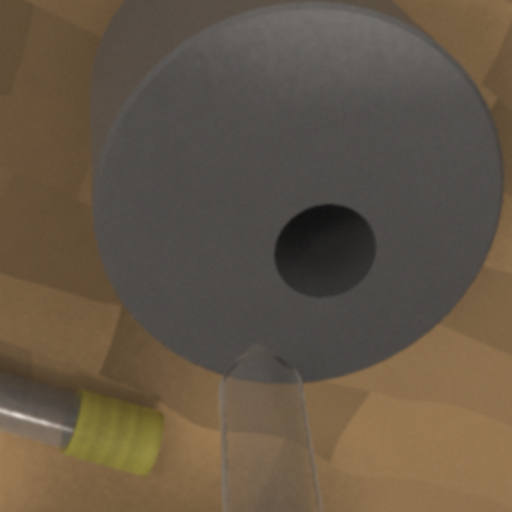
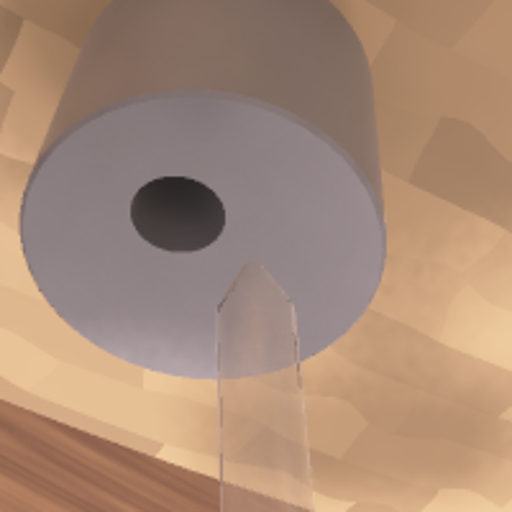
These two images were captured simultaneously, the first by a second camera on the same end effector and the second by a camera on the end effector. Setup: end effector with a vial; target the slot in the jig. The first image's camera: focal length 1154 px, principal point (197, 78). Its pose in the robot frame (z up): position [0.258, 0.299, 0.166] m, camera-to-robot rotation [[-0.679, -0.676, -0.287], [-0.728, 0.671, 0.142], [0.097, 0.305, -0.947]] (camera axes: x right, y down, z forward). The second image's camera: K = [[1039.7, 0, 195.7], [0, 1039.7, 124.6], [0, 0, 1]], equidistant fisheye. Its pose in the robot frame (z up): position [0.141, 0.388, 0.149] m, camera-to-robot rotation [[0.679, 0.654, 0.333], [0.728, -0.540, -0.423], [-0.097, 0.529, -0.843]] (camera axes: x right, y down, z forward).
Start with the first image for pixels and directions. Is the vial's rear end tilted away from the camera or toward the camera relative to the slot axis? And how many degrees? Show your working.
Tip at (257, 353)
20 mm back along its center line: (268, 462)
If it were straight, that would be at (288, 467)
The difference has a component of 10.2 px toward the camera
At about 8.99 px/mm, that's 10.2 / 8.99 = 1.1 mm
Its rear end leans asin(1.1 / 20) = 3° that way, so its tip points away from the camera
Answer: toward, 3°
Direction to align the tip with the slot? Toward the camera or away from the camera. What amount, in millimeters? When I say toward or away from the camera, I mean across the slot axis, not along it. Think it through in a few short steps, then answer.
The first image: tip at (257, 353), slot at (325, 251)
The second image: tip at (252, 267), slot at (177, 215)
Let g be the gap along the axis, d the offset away from the first image's camera, and s the offset to the right in the first image
s ≈ -11.4 mm
In the first image it looks 7.1 mm out along the axis: 0.48 g + 0.87 d + 0.07 s = 7.1
In the second image it looks 4.4 mm out along the axis: 0.61 g - 0.7 d + 0.37 s = 4.4
Solving: g = 15.0 mm, d = 0.8 mm
Answer: toward, 0.8 mm
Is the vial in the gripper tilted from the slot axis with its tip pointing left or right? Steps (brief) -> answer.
Tip at (257, 353)
20 mm back along its center line: (268, 462)
If it were straight, that would be at (288, 467)
The difference has a component of 17.8 px left
At about 10.74 px/mm, that's 17.8 / 10.74 = 1.7 mm
Its rear end leans asin(1.7 / 20) = 5° that way, so its tip points right
Answer: right
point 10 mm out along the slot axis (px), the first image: (343, 290)
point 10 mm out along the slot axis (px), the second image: (168, 263)
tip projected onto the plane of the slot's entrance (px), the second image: (258, 192)
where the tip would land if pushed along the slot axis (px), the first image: (239, 287)
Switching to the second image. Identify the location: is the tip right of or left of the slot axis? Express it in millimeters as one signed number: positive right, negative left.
10.0
